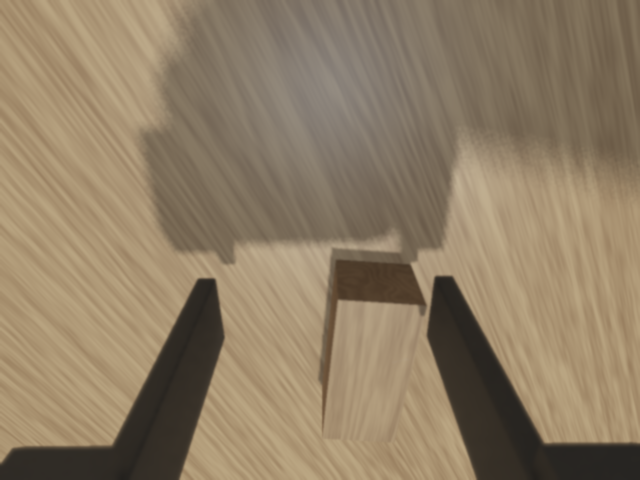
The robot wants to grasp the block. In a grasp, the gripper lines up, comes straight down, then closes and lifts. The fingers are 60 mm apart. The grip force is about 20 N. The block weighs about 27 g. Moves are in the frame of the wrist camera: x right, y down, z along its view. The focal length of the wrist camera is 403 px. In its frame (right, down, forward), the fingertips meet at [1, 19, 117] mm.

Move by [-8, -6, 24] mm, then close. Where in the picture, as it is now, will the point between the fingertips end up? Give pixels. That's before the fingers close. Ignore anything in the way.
[300, 277]

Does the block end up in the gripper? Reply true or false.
false

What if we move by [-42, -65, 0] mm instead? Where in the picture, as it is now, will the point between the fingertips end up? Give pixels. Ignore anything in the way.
[180, 82]

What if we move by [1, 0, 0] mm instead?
[329, 306]

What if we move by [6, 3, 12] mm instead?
[343, 310]

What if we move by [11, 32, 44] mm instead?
[350, 369]
